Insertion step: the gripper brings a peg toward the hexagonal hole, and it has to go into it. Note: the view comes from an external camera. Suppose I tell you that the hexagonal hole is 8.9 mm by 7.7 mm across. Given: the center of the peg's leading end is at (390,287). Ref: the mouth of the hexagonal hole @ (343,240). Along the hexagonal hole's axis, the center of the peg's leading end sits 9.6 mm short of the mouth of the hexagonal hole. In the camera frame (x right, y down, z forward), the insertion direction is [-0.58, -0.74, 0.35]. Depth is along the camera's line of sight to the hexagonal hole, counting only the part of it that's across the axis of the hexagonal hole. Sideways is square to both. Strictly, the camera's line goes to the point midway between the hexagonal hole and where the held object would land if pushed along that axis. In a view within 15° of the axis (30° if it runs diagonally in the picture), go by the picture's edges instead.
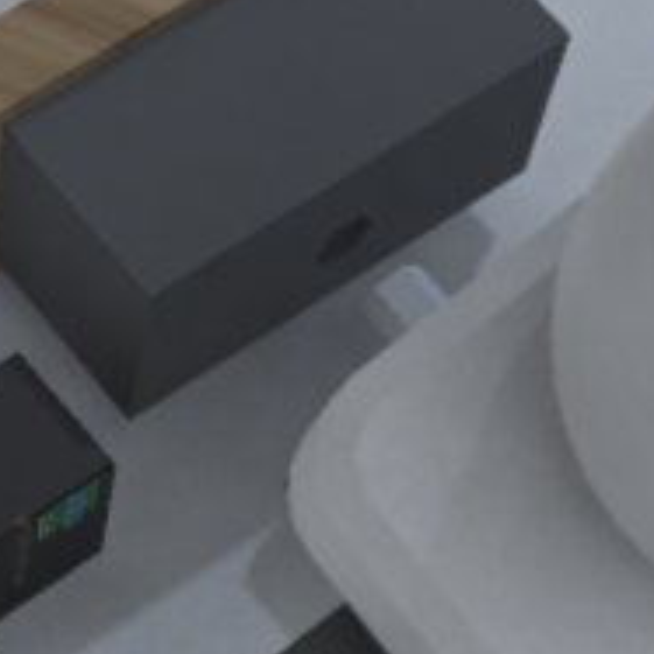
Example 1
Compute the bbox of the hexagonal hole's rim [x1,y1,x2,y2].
[316, 216, 371, 265]

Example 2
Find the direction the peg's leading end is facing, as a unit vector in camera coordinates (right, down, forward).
[-0.58, -0.73, 0.35]

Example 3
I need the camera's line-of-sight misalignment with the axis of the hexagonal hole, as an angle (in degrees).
70.7

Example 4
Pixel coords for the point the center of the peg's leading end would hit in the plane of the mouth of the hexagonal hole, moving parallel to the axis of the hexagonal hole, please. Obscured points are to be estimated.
(340,230)

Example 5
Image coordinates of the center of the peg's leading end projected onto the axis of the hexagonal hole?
(393,297)

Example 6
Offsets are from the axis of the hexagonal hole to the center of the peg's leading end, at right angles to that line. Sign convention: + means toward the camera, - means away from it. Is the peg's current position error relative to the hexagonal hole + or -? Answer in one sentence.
The error is +.
